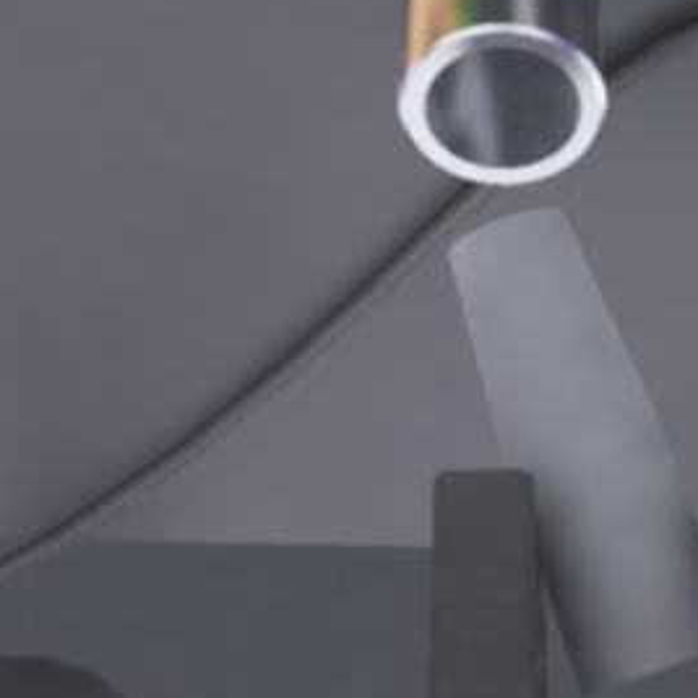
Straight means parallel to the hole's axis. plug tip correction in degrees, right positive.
19.3
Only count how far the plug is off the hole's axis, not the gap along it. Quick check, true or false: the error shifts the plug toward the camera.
False
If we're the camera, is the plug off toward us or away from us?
away from us
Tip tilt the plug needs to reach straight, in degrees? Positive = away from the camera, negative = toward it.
+29.5°
